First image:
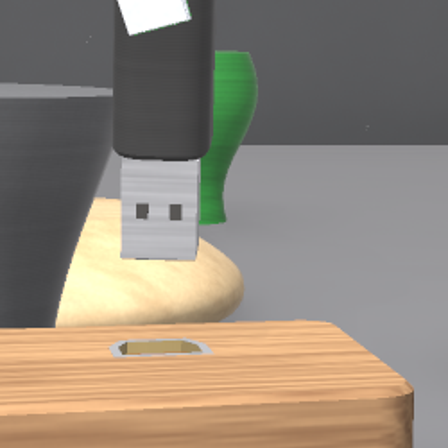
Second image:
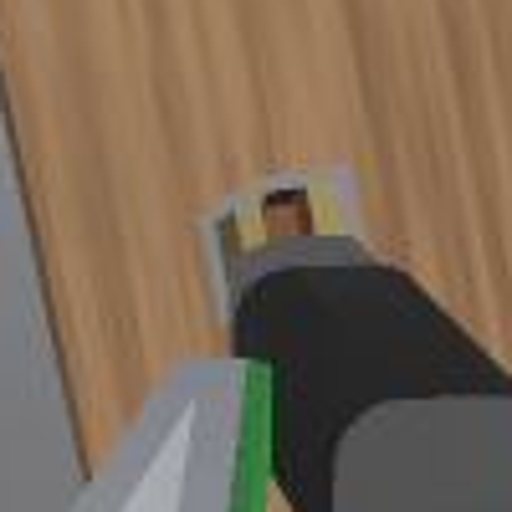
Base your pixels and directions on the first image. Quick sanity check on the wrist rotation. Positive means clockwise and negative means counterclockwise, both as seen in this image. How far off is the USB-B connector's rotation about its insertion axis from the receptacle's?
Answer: 12°
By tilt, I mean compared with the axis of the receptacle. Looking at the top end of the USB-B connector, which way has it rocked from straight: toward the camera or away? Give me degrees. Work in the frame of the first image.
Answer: Toward the camera, 14°
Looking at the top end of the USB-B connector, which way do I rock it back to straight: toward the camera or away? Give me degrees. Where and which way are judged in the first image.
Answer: Away from the camera, 14°
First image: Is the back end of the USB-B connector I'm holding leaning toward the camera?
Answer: Yes.
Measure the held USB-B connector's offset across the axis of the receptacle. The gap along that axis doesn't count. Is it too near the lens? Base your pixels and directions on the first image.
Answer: Yes
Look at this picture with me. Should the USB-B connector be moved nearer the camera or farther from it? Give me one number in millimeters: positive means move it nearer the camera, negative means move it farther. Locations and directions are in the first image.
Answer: -0.8 mm
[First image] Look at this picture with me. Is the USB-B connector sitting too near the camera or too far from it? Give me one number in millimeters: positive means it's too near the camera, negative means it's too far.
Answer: +0.8 mm
